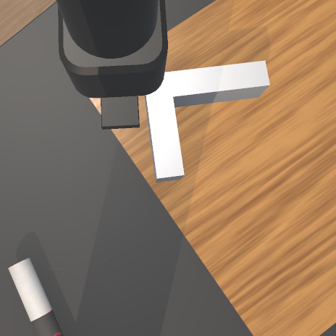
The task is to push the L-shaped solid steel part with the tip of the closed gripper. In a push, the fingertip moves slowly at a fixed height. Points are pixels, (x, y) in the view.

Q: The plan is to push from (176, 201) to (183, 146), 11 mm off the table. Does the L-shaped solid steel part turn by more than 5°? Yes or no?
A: No
